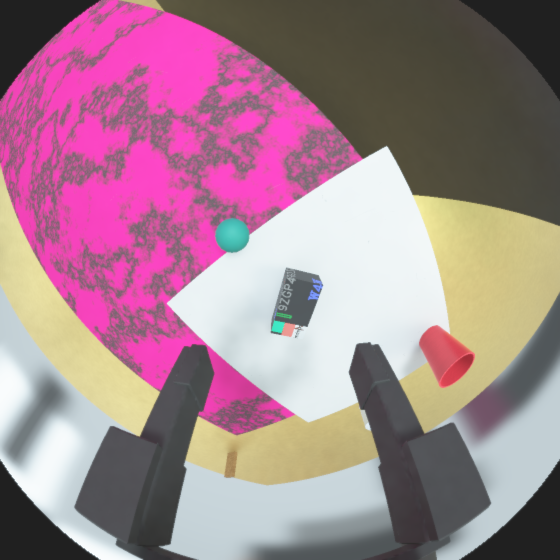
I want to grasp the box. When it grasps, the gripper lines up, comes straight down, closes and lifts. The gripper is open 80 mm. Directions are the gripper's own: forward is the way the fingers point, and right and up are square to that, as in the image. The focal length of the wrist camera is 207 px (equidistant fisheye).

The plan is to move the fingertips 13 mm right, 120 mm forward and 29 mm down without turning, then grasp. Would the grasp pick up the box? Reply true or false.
true
